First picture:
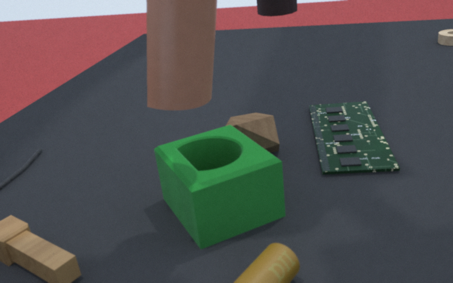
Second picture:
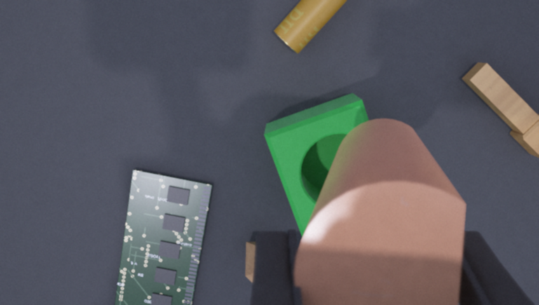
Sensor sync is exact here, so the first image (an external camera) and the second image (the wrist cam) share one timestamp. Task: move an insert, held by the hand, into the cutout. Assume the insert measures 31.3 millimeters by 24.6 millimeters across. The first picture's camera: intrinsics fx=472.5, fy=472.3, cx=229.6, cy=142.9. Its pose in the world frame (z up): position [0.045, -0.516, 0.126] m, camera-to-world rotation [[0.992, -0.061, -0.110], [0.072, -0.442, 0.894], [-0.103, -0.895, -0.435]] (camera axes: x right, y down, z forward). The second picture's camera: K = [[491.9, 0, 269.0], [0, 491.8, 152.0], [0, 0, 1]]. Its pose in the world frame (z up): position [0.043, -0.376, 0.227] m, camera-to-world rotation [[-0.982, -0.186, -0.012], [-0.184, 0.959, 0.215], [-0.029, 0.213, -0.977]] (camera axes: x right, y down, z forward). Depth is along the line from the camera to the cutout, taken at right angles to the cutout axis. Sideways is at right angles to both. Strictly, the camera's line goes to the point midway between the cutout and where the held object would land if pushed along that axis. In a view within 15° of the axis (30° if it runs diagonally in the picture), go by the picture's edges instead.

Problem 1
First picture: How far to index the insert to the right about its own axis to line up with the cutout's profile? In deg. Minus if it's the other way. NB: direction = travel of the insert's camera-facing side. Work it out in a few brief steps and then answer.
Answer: Across its tip, its midline runs from (140, 93) to (203, 95)
Matched to the cutout, that would run from (141, 97) to (200, 91)
So it's rolled about 20° to the left
=> 20
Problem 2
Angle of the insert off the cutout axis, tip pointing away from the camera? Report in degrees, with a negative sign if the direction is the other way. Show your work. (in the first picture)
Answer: If it were straight, the insert would be seen about 71° from end-on
It's seen about 68° from end-on
Its back end leans 71 - 68 = 3° nearer to the camera, so its tip points further from the camera
=> 3
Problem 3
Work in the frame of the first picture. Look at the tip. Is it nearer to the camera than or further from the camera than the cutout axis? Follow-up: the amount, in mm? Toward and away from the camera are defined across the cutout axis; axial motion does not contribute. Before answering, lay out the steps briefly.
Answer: The first picture: tip at (171, 94), cutout at (206, 152)
The second picture: tip at (382, 164), cutout at (340, 172)
Let g be the gap along the axis, d the offset away from the first picture's camera, and s the offset to the right in the first picture
s ≈ -10.4 mm
In the first picture it looks 24.3 mm out along the axis: 0.9 g + 0.45 d + 0.01 s = 24.3
In the second picture it looks 3.2 mm out along the axis: 0.28 g + 0.88 d - 0.38 s = 3.2
Solving: g = 32.8 mm, d = -11.3 mm
=> 11.3 mm nearer
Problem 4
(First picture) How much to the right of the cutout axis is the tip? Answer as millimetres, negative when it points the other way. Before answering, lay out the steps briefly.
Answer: Tip at (171, 94), cutout at (206, 152)
Gap along the axis ≈ 32.9 mm
Pushed straight in, it lands at (184, 167)
Its miss has a component of 24.1 px to the left
Scale that way ≈ 2.31 px/mm
Offset = 24.1 / 2.31 = 10.4 mm
=> -10.4
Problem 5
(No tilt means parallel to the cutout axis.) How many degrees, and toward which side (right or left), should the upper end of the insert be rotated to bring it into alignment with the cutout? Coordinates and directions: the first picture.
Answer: 10° to the left
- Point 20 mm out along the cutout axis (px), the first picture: (200, 110)
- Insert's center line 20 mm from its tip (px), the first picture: (172, 44)
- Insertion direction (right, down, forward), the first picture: [0.10, 0.89, 0.43]
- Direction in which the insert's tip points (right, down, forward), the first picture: [-0.07, 0.89, 0.46]
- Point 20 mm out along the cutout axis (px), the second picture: (346, 186)
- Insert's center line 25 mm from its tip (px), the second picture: (384, 181)
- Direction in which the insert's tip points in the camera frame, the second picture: [0.20, -0.16, 0.97]
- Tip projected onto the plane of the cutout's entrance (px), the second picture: (366, 145)
